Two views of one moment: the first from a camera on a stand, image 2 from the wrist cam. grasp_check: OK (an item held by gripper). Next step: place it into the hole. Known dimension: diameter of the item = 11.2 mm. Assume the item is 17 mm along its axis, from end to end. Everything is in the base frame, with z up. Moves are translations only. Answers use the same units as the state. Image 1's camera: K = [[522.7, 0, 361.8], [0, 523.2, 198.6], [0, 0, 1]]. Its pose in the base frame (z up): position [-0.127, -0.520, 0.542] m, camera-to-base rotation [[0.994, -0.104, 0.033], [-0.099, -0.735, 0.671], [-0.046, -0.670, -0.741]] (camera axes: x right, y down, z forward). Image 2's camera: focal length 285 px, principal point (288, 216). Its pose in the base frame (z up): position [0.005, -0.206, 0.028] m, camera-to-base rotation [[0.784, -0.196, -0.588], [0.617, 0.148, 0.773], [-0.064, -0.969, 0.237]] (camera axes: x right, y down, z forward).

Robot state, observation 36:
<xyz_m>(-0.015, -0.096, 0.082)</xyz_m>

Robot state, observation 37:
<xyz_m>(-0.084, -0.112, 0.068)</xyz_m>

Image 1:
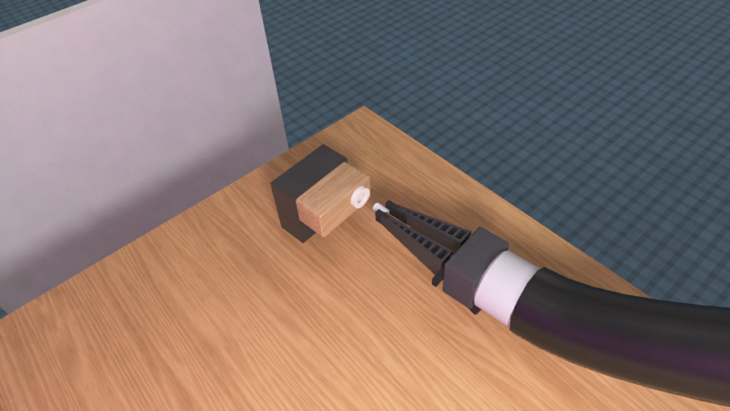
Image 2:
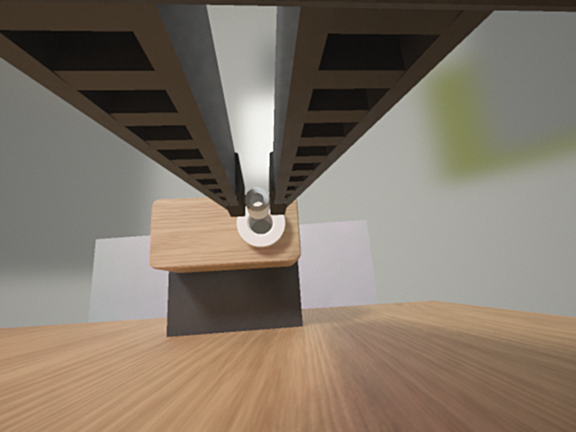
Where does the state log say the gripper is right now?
(-0.084, -0.112, 0.068)
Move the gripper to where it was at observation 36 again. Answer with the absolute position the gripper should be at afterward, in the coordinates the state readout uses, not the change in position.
(-0.015, -0.096, 0.082)
